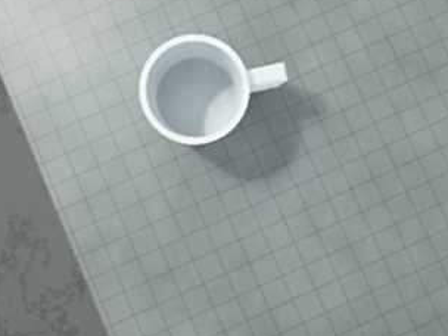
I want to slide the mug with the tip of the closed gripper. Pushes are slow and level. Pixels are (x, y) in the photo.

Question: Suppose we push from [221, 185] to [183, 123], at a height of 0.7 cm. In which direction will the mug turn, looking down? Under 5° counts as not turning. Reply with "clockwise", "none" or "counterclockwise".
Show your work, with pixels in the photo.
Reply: In the photo, it goes mostly up.
The center of mass is at [203, 92].
The push's line passes left of the center of mass.
Pushing up, left of the center of mass, turns it clockwise.
Answer: clockwise
